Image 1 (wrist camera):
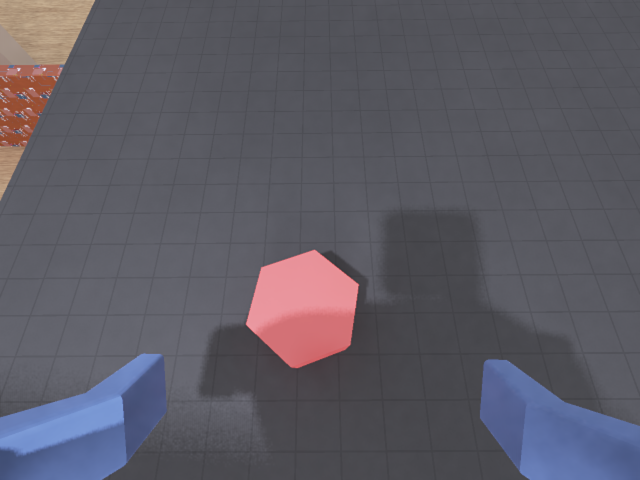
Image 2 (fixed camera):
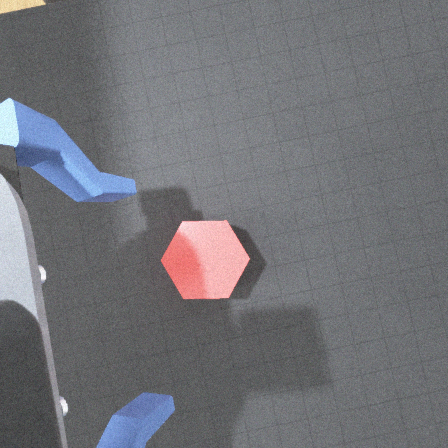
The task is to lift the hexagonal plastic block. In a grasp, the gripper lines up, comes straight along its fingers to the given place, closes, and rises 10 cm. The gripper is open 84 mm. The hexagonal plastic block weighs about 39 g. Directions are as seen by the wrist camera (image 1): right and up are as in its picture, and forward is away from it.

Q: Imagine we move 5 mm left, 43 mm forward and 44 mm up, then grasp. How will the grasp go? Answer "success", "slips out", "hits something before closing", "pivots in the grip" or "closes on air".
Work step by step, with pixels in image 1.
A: Open fingertips: (205, 227) and (411, 230)
Their height above the table: 39 mm
Way in: clear.
Between the pads: nothing. They close 7 mm to the side of it.
Answer: closes on air

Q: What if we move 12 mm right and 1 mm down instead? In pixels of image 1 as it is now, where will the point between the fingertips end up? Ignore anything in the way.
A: (366, 391)

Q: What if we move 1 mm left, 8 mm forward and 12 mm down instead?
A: (317, 415)

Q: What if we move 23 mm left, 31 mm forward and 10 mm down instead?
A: (260, 373)

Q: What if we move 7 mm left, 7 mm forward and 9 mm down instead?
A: (299, 404)
